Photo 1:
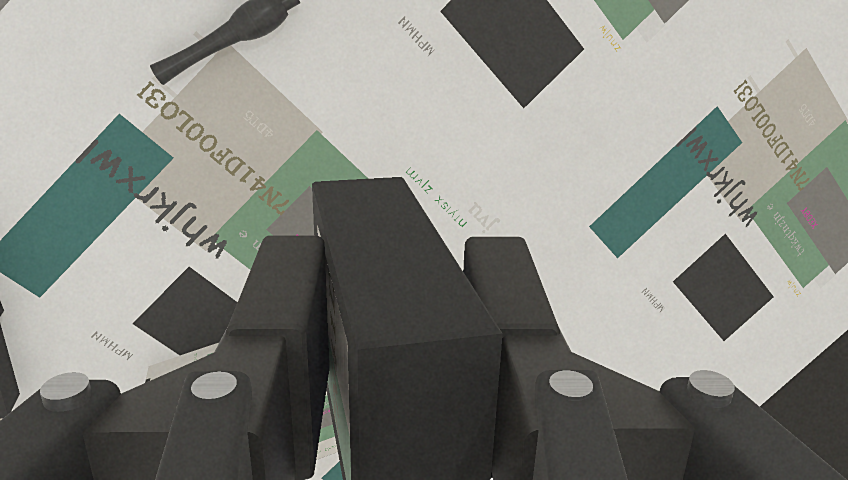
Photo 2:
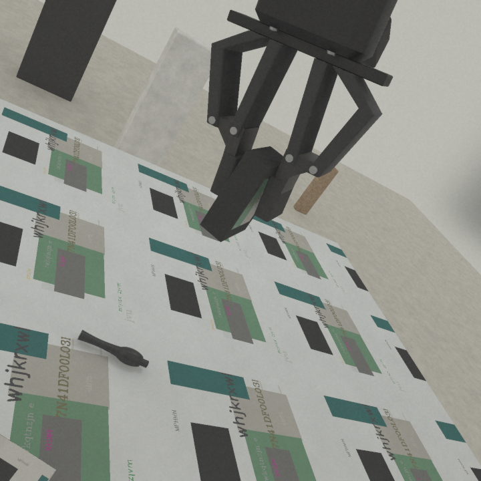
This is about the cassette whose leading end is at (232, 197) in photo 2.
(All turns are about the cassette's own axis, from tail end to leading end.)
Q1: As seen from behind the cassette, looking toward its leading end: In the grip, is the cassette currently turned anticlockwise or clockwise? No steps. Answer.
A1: anticlockwise
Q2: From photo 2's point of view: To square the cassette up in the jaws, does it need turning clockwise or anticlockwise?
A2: anticlockwise
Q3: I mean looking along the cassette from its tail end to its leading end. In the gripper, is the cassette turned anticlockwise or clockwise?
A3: anticlockwise
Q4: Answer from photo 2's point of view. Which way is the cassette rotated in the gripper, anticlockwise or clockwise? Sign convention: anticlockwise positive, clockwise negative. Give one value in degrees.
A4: -11
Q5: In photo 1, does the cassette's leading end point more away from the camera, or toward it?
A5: away
